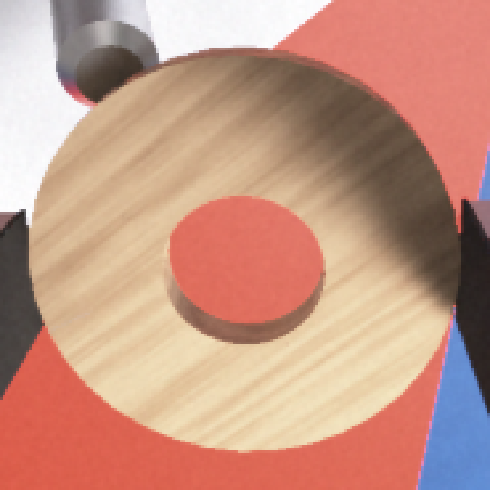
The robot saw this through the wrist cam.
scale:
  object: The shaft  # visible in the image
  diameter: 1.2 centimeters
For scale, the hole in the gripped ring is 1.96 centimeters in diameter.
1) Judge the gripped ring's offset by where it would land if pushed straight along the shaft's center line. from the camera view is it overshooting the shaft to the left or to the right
to the right

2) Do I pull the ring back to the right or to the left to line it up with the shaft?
left

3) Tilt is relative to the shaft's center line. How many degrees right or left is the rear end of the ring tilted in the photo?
11° left.

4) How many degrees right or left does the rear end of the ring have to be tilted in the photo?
11° right.

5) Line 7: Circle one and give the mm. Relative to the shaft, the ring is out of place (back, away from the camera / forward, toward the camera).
Back, away from the camera, 22 mm

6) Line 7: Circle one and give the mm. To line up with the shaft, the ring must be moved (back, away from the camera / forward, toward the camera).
Forward, toward the camera, 22 mm

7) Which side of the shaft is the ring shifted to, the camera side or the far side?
The far side, 22 mm.

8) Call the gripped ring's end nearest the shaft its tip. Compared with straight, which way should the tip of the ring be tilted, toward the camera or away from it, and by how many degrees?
Toward the camera, 23°

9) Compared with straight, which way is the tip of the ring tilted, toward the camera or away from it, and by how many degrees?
Away from the camera, 23°

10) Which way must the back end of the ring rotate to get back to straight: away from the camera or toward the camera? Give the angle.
Away from the camera, 23°
